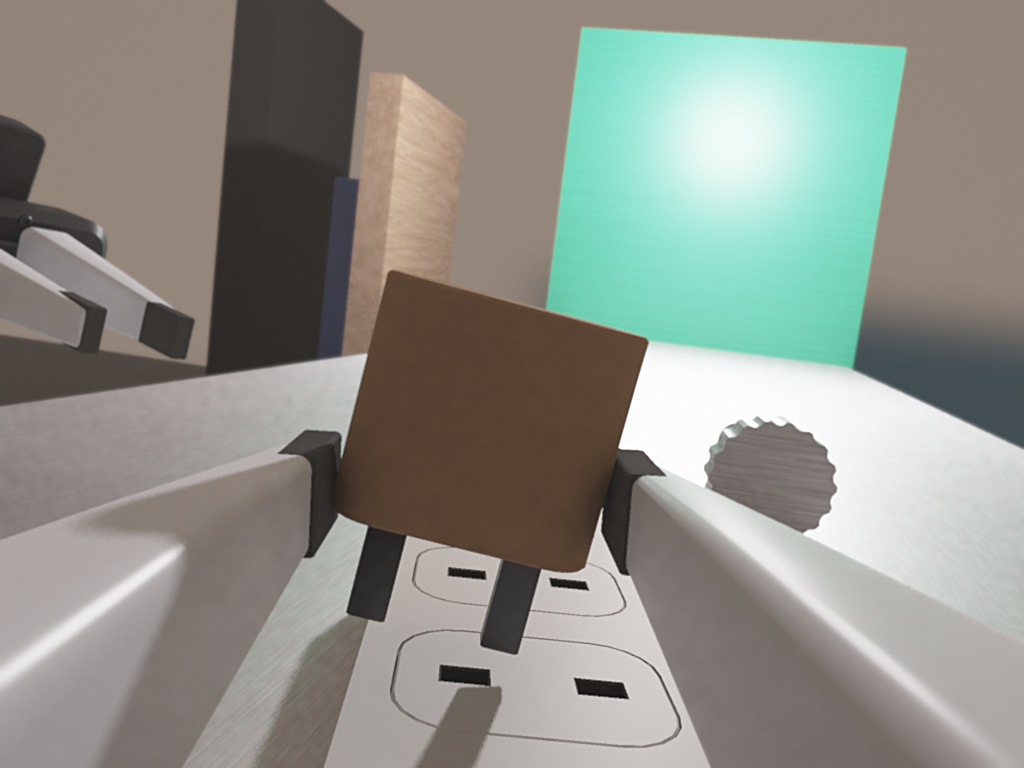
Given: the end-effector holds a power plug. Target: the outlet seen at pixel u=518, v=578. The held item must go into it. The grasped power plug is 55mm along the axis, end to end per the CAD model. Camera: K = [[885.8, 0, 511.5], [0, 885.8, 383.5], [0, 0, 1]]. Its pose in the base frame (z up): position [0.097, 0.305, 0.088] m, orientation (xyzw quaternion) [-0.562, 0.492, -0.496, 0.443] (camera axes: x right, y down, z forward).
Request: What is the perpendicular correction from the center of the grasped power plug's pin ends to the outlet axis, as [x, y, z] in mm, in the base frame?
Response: [46.1, -13.8, 0.0]
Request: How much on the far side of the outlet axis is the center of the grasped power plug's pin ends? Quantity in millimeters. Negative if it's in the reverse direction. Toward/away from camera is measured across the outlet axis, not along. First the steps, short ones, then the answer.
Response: Lower end at (432, 631), outlet at (518, 578)
Gap along the axis ≈ 5.3 mm
Pushed straight in, it lands at (428, 662)
Its miss has a component of 92.0 px closer to the camera
Scale that way ≈ 2.01 px/mm
Offset = 92.0 / 2.01 = 45.8 mm
Final answer: -45.8
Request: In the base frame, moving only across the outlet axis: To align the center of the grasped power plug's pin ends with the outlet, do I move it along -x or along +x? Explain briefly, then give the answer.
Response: Move right ≈ 14.5 mm, along [0.01, -1.00, 0.00]
Move farther from the camera ≈ 45.9 mm, along [1.00, 0.01, 0.00]
x: 14.5 × 0.01 + 45.9 × 1.0 = 46.0 mm
Final answer: +x
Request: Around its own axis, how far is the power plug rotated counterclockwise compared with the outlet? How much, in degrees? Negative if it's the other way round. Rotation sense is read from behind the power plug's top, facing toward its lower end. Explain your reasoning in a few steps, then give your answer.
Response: Across its lower end, its midline runs from (346, 610) to (516, 651)
Matched to the outlet, that would run from (346, 611) to (516, 651)
So it's rolled about 1° clockwise
Final answer: -1
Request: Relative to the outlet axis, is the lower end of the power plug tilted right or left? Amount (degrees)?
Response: left, 8 deg
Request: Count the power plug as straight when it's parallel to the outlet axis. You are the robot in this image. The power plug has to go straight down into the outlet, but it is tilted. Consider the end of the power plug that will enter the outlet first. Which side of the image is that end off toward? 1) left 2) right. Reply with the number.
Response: 1
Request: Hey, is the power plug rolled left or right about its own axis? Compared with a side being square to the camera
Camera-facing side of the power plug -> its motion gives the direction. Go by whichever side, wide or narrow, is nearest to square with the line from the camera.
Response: right
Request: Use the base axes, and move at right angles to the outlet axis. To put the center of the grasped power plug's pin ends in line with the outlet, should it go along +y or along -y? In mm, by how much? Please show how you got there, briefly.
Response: Move right ≈ 14.5 mm, along [0.01, -1.00, 0.00]
Move farther from the camera ≈ 45.9 mm, along [1.00, 0.01, 0.00]
y: 14.5 × -1.0 + 45.9 × 0.01 = -14.0 mm
Final answer: -y, 14.0 mm
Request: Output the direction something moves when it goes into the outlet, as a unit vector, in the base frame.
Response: [0.00, 0.00, -1.00]
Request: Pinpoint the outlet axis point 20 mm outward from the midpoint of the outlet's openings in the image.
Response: (529, 487)
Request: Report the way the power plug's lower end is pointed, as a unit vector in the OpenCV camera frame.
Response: [-0.26, 0.96, 0.11]
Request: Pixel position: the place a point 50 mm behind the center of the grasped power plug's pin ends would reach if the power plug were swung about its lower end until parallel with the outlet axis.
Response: (468, 324)
